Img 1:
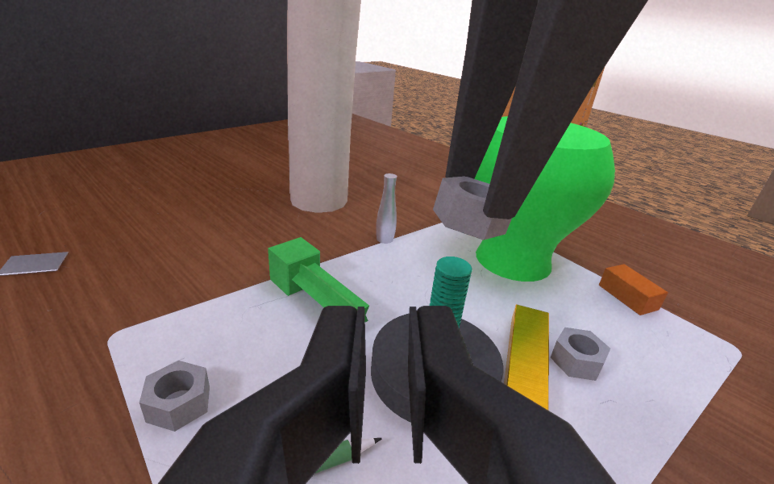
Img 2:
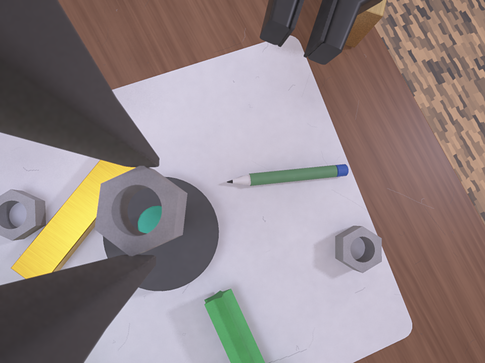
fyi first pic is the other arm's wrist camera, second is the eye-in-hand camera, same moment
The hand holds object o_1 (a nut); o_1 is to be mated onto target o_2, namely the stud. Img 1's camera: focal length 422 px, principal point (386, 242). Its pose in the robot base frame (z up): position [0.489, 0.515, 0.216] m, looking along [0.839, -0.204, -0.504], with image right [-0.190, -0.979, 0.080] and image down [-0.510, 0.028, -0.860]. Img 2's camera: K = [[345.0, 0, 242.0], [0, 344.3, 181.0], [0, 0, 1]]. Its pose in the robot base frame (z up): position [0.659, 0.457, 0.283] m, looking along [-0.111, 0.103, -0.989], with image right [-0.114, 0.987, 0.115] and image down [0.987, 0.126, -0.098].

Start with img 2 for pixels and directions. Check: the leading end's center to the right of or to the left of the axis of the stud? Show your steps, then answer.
Leading end at (150, 210), stud at (156, 224)
Gap along the axis ≈ 30.0 mm
Pushed straight on, it lands at (158, 211)
Its miss has a component of 1.9 px to the right
Scale that way ≈ 1.92 px/mm
Offset = 1.9 / 1.92 = 1.0 mm
Answer: right
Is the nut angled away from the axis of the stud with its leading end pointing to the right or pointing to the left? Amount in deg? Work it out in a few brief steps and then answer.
Leading end at (150, 210)
10 mm back along its center line: (142, 210)
If it were straight, that would be at (146, 210)
The difference has a component of 4.0 px to the left
At about 2.45 px/mm, that's 4.0 / 2.45 = 1.6 mm
Its rear end leans asin(1.6 / 10) = 9° that way, so its leading end points to the right
Answer: 9° right
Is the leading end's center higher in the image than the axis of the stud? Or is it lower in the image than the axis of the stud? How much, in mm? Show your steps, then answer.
Leading end at (150, 210), stud at (156, 224)
Gap along the axis ≈ 30.0 mm
Pushed straight on, it lands at (158, 211)
Its miss has a component of 13.0 px toward the top of the picture
Scale that way ≈ 1.88 px/mm
Offset = 13.0 / 1.88 = 6.9 mm
Answer: 6.9 mm higher
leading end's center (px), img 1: (468, 222)
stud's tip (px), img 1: (454, 265)
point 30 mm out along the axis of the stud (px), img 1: (463, 215)
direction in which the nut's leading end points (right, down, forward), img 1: [-0.23, 0.87, 0.44]
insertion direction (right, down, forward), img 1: [-0.08, 0.86, 0.50]
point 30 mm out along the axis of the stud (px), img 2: (147, 225)
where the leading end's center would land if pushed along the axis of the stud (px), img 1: (458, 272)
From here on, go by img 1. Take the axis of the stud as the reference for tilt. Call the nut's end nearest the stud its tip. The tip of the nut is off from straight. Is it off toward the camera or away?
toward
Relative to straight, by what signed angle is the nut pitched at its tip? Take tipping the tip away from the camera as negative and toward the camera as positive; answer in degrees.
+5°
